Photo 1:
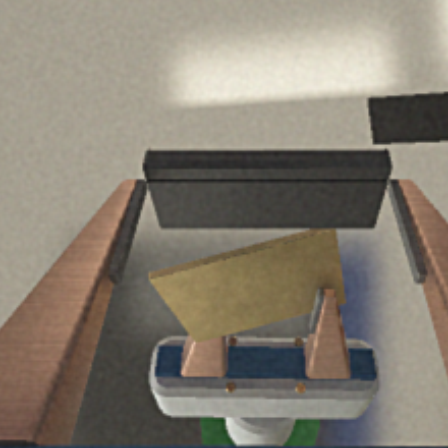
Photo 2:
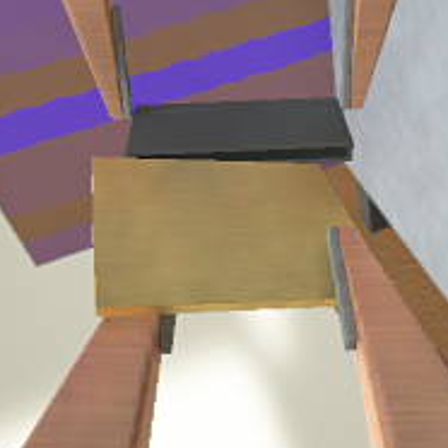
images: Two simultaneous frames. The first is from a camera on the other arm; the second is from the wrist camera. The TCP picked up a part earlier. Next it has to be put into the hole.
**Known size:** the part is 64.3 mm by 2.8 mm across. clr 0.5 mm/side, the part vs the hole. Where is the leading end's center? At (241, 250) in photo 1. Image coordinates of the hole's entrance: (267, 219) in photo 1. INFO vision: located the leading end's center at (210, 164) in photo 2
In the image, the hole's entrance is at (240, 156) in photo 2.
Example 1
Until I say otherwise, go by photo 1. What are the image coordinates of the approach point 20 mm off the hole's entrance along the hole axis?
(267, 252)
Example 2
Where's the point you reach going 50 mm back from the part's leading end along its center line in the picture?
(268, 314)
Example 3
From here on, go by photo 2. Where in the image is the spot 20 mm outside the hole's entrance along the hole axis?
(242, 195)
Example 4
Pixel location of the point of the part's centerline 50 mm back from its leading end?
(250, 287)
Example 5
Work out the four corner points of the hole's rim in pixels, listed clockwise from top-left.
(130, 155), (348, 146), (347, 157), (132, 166)
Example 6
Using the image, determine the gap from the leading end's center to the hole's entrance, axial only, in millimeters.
11.2 mm
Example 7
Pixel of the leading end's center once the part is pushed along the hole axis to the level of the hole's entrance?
(210, 143)
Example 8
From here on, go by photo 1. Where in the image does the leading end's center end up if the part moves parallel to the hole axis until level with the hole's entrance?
(240, 232)
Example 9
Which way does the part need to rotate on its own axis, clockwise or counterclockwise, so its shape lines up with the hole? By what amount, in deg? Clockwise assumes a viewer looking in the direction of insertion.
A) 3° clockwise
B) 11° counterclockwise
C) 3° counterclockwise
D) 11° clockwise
B
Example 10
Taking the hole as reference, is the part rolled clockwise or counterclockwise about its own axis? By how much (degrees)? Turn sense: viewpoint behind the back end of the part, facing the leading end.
clockwise, 11°
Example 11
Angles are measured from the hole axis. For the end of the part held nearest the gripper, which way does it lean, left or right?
right
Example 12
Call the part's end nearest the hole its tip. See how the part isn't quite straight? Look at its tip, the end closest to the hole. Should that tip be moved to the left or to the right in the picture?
Right
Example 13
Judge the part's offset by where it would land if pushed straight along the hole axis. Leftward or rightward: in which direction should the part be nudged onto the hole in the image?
Rightward
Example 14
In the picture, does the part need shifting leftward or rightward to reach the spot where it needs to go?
It needs shifting rightward.
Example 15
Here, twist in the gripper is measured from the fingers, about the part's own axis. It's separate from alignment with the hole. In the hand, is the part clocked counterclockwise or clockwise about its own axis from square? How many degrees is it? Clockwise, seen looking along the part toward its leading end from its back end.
clockwise, 11°
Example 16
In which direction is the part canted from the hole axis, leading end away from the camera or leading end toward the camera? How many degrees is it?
away, 1°
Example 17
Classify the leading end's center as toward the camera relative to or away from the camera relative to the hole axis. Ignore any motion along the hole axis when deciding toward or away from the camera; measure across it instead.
toward
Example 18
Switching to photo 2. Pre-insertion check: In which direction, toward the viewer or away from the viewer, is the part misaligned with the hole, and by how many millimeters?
Toward the viewer, 4.6 mm
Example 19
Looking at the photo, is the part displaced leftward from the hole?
Yes
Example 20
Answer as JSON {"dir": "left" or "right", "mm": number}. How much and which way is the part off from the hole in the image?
{"dir": "left", "mm": 8.7}
